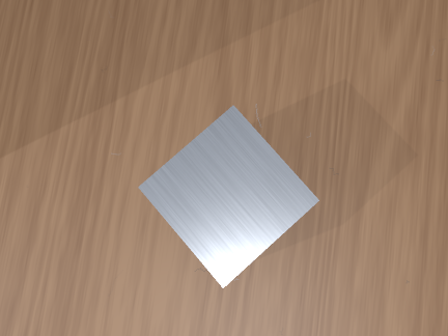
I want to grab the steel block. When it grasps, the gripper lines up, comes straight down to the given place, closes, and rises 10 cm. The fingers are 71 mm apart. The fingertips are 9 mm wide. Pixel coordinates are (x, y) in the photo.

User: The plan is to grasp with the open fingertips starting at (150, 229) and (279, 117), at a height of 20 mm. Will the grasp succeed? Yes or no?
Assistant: Yes
